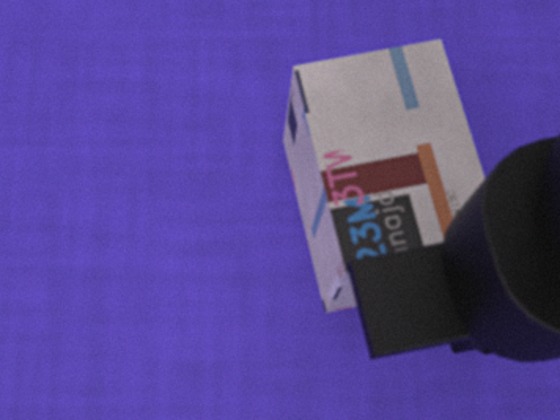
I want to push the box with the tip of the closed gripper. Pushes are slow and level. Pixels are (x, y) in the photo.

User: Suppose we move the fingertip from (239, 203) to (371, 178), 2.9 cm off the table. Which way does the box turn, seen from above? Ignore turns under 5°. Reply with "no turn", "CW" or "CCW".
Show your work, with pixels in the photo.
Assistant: In the photo, it goes mostly right.
The center of mass is at (379, 184). Projected to the push's height, it's at (383, 175).
The push's line passes through the center of mass.
Pushing right, through the center of mass, slides it with almost no turn.
Answer: no turn
